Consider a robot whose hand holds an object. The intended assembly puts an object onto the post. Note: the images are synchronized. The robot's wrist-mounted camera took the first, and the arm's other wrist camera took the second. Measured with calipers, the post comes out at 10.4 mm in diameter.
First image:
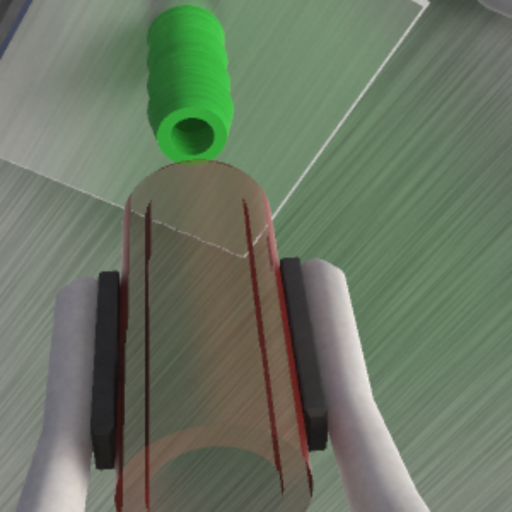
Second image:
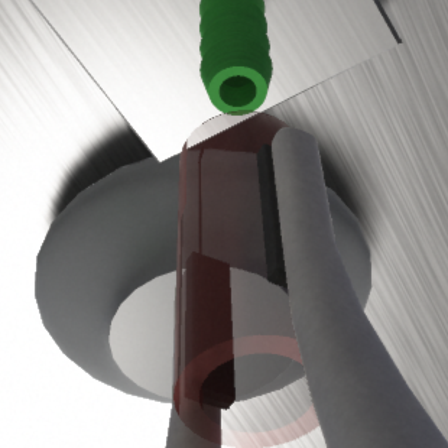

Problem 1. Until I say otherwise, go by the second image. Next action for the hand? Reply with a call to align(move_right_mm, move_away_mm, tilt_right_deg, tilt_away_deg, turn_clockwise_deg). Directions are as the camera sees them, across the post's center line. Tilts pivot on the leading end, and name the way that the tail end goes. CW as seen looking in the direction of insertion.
align(0.0, 0.1, 0, 0, 0)
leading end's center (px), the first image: [197, 219]
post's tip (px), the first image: [192, 136]
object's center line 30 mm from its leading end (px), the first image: [211, 444]
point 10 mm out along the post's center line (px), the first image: [195, 187]
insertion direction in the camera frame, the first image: [-0.10, -0.51, 0.85]
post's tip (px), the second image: [237, 91]
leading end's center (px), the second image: [242, 160]
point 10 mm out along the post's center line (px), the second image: [240, 134]
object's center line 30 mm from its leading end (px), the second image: [255, 351]
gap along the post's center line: 15.6 mm
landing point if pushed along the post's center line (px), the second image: [237, 90]
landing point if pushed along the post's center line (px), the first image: [191, 137]
